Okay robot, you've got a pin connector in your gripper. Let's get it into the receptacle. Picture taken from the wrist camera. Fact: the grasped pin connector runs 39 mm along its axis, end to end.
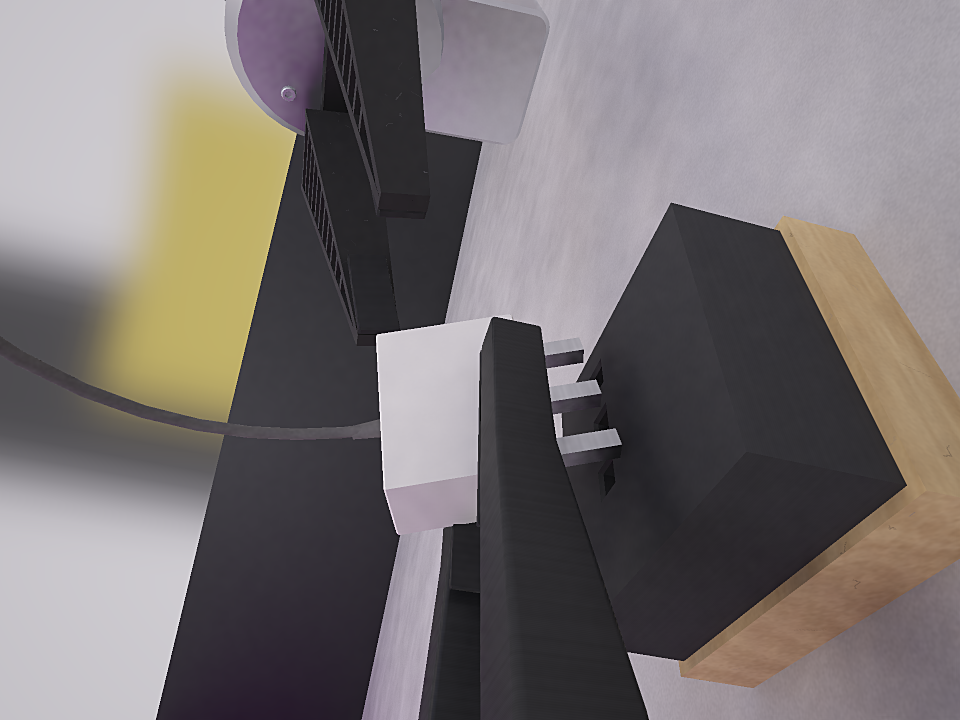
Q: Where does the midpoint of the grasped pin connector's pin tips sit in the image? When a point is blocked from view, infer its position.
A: (598, 393)
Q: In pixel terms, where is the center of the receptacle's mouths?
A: (600, 425)
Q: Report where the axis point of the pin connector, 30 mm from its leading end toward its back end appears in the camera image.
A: (437, 419)
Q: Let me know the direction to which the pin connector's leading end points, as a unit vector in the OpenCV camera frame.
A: [0.99, -0.15, 0.05]
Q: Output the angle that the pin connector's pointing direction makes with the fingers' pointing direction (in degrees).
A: 81°
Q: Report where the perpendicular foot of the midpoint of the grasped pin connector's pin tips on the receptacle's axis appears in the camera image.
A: (583, 422)
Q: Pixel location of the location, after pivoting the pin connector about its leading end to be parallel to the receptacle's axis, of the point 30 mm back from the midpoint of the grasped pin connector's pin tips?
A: (439, 358)
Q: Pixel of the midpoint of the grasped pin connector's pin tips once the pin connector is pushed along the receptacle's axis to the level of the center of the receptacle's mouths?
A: (616, 397)
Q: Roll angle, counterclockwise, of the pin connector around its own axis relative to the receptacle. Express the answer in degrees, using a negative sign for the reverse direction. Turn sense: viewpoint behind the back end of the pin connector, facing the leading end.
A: 3
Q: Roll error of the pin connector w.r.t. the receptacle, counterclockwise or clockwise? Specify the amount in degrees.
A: counterclockwise, 3°
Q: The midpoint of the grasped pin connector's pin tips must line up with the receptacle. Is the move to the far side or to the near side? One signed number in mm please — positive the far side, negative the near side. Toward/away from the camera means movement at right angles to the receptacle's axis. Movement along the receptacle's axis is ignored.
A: 5
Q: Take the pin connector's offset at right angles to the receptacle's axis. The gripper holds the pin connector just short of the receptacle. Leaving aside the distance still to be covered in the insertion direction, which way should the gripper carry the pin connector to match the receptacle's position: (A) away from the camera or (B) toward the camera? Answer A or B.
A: A
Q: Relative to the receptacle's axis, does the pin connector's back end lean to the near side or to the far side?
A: far side
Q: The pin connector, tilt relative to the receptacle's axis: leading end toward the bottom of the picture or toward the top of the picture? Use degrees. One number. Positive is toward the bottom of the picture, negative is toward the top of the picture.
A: -21
